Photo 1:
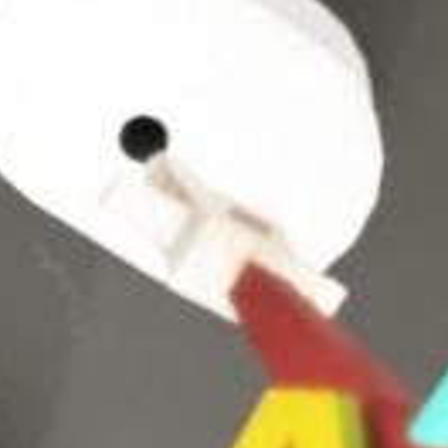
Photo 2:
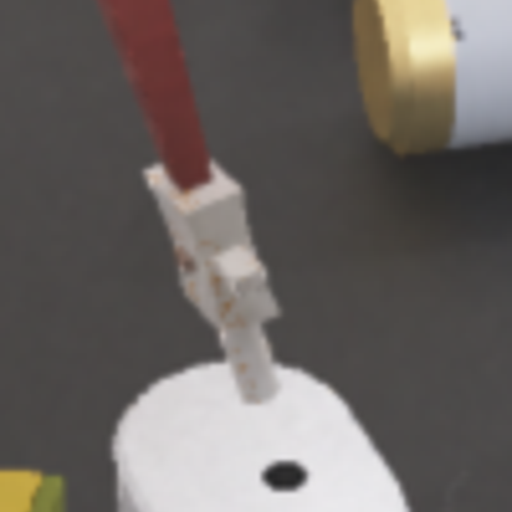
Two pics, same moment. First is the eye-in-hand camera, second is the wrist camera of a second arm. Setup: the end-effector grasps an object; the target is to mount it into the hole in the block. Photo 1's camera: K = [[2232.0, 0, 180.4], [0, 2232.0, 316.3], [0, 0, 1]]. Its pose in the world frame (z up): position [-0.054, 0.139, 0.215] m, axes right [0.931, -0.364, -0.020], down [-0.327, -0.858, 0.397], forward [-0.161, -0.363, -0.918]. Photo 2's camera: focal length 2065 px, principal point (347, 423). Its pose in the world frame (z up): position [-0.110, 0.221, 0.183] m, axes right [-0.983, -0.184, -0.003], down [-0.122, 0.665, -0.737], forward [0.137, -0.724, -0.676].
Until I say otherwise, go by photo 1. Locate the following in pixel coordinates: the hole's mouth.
(143, 139)

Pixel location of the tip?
(166, 174)

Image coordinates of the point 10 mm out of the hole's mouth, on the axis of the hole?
(139, 184)

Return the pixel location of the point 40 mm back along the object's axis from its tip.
(363, 417)

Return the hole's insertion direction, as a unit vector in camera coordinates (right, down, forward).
[0.02, -0.40, 0.92]

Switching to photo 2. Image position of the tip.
(260, 394)

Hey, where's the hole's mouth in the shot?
(285, 476)

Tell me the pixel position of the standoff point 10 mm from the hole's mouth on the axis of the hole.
(282, 393)

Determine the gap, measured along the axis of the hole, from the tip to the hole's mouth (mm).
9.4 mm

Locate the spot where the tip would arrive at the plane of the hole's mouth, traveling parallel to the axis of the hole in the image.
(264, 471)

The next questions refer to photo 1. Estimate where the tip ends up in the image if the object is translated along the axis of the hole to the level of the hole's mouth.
(169, 132)

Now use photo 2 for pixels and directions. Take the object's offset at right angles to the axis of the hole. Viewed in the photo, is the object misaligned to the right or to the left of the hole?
Left

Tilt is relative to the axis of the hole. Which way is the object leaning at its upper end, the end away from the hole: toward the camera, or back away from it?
Back away from it

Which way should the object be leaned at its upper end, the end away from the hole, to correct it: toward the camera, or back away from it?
Toward the camera

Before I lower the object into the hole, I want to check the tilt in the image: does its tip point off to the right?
Yes

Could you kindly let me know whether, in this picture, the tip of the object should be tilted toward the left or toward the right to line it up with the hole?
The tip should be tilted toward the left.

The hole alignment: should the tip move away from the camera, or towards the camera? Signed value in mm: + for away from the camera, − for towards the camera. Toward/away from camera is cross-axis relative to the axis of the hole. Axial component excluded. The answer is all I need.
-0.7
